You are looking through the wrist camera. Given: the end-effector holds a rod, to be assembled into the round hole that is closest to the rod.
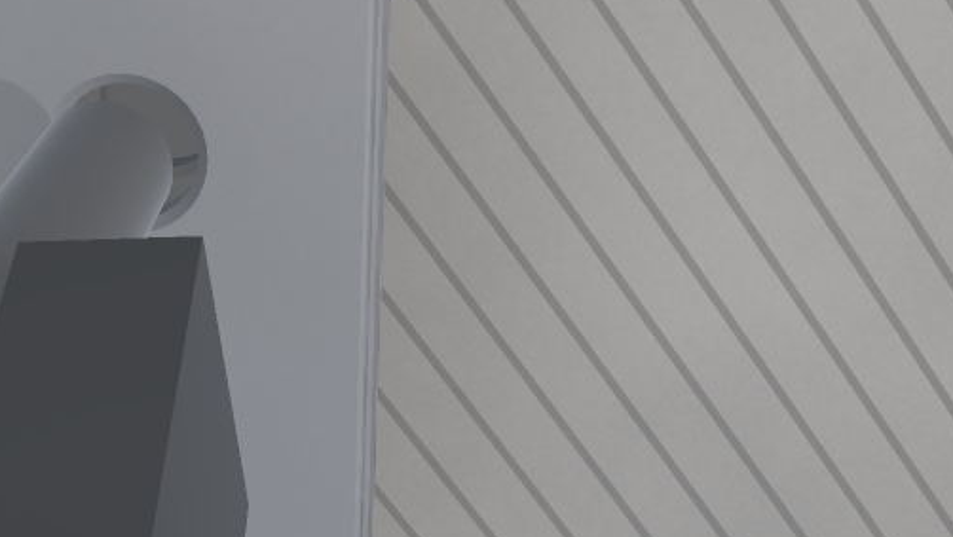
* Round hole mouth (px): [125, 155]
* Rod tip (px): [105, 166]
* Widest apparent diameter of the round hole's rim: 145 px
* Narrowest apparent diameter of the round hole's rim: 133 px
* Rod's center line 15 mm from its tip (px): [70, 222]
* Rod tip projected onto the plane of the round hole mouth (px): [124, 141]
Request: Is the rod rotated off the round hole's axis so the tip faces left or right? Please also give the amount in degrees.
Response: 0 degrees
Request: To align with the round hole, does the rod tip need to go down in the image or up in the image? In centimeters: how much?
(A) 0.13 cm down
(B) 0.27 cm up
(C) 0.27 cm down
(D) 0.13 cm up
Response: A
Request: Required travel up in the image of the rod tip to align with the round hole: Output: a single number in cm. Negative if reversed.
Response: -0.13
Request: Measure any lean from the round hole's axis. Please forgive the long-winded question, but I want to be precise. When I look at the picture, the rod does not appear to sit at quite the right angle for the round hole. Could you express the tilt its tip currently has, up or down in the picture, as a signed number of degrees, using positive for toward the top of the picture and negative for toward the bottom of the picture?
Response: +3°
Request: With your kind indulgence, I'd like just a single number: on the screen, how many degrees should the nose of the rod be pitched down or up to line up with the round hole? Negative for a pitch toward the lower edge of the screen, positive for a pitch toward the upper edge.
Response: -3°
